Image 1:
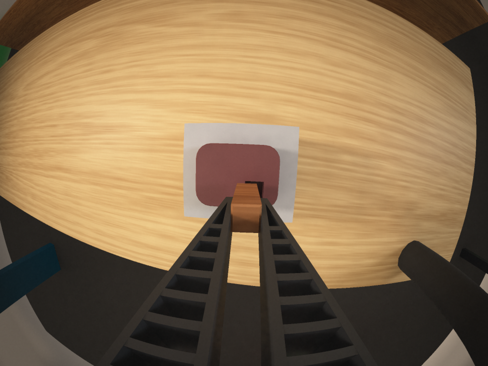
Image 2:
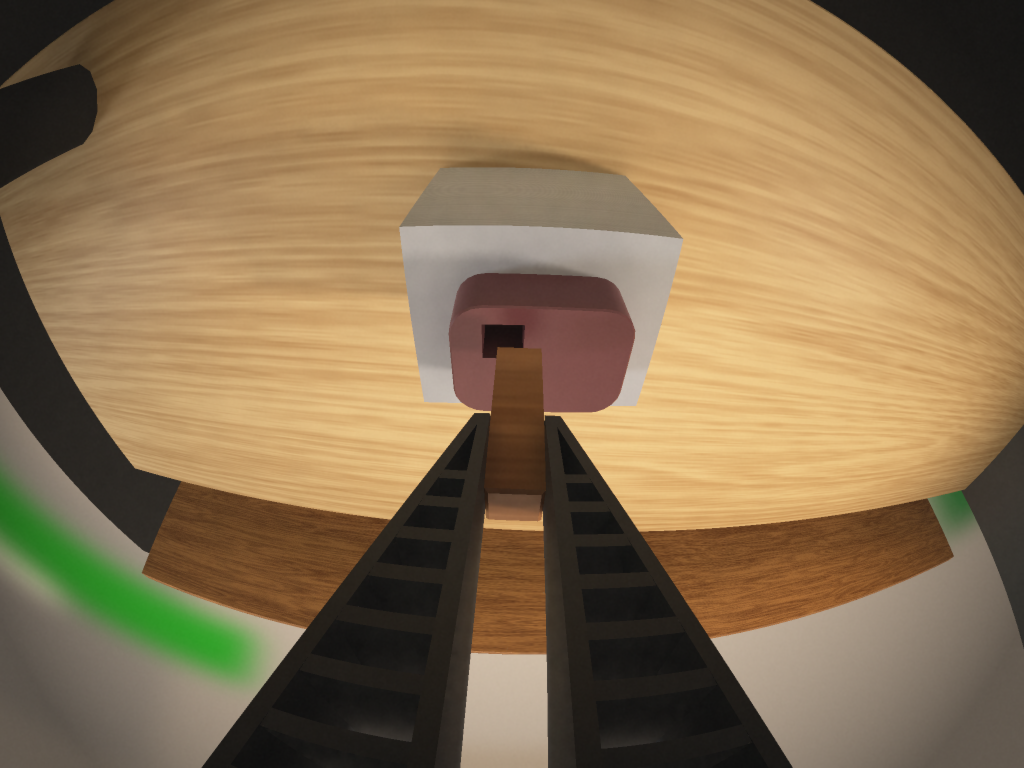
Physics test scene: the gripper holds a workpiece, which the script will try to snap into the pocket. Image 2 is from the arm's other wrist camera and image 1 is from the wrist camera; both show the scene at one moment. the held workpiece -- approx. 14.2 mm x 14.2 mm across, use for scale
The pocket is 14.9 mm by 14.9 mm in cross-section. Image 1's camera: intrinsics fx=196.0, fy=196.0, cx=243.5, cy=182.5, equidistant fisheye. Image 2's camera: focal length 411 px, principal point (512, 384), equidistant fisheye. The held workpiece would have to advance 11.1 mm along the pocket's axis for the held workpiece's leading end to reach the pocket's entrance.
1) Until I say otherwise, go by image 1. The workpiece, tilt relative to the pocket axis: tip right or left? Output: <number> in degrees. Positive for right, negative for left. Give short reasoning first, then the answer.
Tip at (246, 192)
50 mm back along its center line: (246, 215)
If it were straight, that would be at (243, 213)
The difference has a component of 3.0 px right
At about 2.04 px/mm, that's 3.0 / 2.04 = 1.5 mm
Its back end leans asin(1.5 / 50) = 2° that way, so its tip points left
Answer: -2
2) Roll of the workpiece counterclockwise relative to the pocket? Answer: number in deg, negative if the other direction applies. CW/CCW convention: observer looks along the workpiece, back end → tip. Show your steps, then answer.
Across its tip, its midline runs from (238, 192) to (255, 193)
Matched to the pocket, that would run from (238, 192) to (254, 193)
So it's rolled about 0°
Answer: 0
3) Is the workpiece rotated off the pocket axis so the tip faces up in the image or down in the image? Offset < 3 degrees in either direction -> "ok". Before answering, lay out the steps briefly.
Tip at (246, 192)
50 mm back along its center line: (246, 215)
If it were straight, that would be at (243, 213)
The difference has a component of 2.1 px down in the image
At about 1.93 px/mm, that's 2.1 / 1.93 = 1.1 mm
Its back end leans asin(1.1 / 50) = 1° that way, so its tip points up in the image
Answer: ok
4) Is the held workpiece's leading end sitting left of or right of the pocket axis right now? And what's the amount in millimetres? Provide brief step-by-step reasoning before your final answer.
Tip at (246, 192), pocket at (254, 190)
Gap along the axis ≈ 11.1 mm
Pushed straight in, it lands at (247, 189)
Its miss has a component of 7.0 px left
Scale that way ≈ 1.26 px/mm
Offset = 7.0 / 1.26 = 5.6 mm
Answer: Left, 5.6 mm
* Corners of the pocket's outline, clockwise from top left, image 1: (245, 180), (264, 181), (262, 200), (244, 199)
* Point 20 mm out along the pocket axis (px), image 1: (254, 196)
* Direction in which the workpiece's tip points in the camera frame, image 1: [0.02, -0.18, 0.98]
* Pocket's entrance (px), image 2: (502, 342)
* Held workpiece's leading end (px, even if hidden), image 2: (518, 363)
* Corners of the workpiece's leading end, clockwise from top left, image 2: (500, 347), (538, 349), (536, 378), (500, 376)
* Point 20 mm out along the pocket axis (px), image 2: (501, 380)
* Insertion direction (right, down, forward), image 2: [0.00, -0.68, 0.73]
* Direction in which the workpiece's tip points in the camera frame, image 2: [0.03, -0.66, 0.75]
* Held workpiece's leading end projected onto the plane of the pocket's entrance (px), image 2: (518, 343)
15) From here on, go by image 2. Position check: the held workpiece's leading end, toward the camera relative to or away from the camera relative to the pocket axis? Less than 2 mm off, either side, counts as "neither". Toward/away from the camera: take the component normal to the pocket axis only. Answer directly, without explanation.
neither
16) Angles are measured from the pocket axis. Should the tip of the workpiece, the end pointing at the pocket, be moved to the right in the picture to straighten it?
No
